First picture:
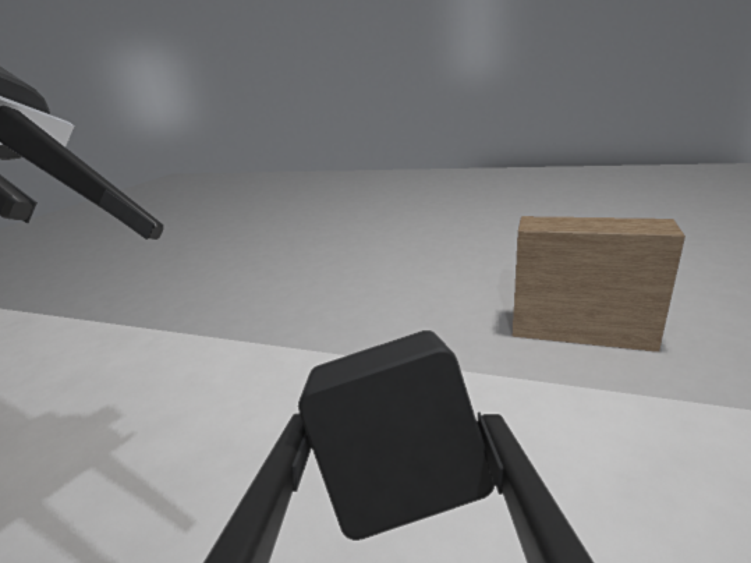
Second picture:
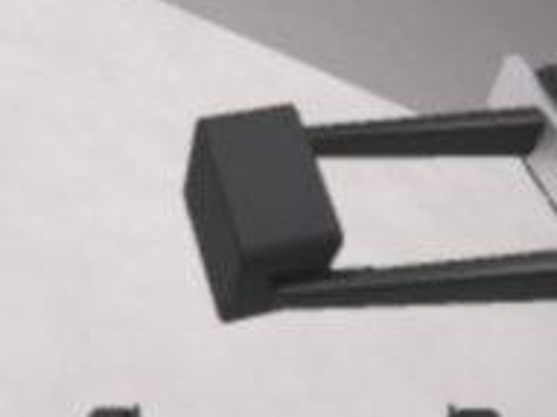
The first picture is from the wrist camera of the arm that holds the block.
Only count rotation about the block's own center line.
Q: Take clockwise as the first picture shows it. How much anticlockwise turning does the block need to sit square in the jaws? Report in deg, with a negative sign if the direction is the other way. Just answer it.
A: -17
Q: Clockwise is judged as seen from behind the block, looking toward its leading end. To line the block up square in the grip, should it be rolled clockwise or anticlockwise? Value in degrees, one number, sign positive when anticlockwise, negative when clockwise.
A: -17
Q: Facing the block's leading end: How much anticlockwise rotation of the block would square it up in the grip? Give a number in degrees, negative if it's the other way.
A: 17
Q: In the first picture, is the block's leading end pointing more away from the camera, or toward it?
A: away
